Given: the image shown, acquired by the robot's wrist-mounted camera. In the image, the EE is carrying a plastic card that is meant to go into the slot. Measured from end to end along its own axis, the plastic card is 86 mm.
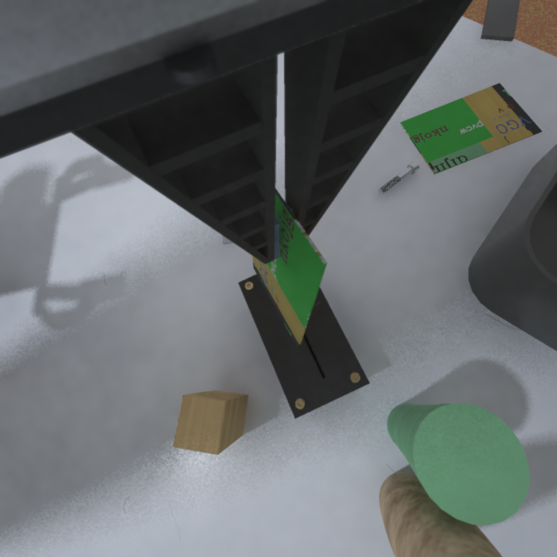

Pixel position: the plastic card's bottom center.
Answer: (275, 305)
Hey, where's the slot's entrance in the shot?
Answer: (301, 330)
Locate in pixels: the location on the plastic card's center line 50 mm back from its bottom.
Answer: (276, 257)
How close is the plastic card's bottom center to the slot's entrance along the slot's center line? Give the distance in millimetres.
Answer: Hard to tell when looking along the axis: probably 0 to 11 mm. A look from the side would settle it.
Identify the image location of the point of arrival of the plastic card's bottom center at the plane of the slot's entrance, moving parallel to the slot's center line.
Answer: (275, 306)
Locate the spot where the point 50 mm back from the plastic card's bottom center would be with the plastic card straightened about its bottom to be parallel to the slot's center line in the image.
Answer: (257, 278)
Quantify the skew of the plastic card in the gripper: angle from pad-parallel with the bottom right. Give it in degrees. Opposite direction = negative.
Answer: -6
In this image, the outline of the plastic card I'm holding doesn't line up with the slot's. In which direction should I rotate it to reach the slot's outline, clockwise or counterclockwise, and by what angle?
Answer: Clockwise, 4°.
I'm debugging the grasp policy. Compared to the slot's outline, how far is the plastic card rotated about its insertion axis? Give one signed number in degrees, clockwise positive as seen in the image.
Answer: -4°
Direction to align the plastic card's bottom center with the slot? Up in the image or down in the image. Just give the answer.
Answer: Down
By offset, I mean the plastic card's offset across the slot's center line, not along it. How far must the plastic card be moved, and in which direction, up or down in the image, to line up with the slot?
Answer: 13.4 mm down
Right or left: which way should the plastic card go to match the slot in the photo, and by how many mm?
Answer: Right, 14.4 mm
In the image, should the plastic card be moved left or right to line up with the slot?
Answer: Right
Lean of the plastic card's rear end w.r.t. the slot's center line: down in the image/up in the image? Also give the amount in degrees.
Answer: Up, 10°
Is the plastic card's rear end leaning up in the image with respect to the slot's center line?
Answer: Yes
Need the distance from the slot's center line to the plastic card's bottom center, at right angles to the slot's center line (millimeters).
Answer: 19.6 mm
